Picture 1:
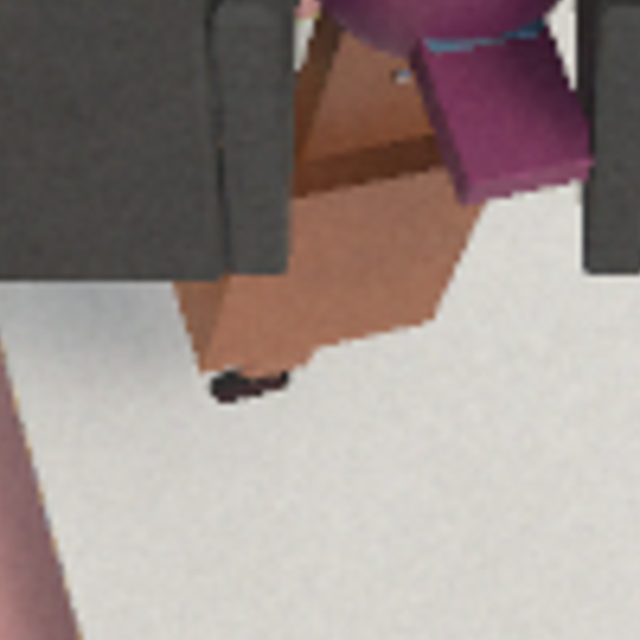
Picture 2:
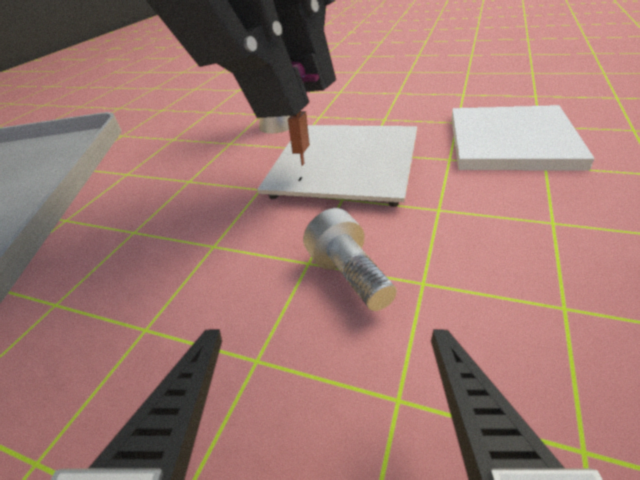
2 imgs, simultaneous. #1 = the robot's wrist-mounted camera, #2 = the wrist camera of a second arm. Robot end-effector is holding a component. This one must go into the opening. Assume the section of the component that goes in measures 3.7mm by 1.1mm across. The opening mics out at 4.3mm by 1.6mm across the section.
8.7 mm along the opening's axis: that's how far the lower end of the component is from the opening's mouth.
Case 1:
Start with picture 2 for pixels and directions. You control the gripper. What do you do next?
Tilt the component's top 2.5° to the left and 5.5° toward the viewer, pivoting on its tip. Move the component 2.6 mm to the left and 1.0 mm away from the viewer. Then slide it straight in.
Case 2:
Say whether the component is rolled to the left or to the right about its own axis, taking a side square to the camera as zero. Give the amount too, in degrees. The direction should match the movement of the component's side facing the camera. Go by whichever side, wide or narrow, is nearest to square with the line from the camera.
Hard to tell from this view: somewhere between 47.0° left and 15.0° right. A closer look or another angle would help.
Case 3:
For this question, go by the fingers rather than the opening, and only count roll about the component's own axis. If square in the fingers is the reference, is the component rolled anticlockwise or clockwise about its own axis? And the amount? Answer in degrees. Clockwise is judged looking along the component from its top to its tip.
anticlockwise, 18.4°
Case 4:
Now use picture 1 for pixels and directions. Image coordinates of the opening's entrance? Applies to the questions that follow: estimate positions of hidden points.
[250, 381]
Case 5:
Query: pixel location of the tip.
[274, 364]
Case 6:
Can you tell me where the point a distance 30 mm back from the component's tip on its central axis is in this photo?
[383, 66]
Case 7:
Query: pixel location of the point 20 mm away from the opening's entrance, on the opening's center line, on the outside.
[268, 215]
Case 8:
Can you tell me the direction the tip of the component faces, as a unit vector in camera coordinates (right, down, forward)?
[-0.21, 0.50, 0.84]
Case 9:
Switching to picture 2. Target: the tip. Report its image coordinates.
[303, 164]
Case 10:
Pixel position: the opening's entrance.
[300, 178]
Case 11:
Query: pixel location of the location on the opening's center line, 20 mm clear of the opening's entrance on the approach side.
[294, 143]
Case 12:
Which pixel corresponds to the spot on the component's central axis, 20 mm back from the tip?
[298, 125]
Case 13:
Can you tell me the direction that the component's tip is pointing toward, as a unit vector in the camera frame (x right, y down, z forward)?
[0.08, 0.82, 0.56]
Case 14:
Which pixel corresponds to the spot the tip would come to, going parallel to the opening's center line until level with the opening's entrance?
[305, 179]
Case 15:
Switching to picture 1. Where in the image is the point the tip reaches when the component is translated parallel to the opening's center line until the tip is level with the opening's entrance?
[266, 430]
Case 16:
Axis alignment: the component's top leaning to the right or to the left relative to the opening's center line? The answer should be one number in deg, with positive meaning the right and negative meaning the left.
5.6
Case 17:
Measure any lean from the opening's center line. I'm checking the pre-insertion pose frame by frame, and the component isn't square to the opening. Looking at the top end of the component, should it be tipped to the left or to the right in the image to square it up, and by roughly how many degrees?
To the left, about 5.6°
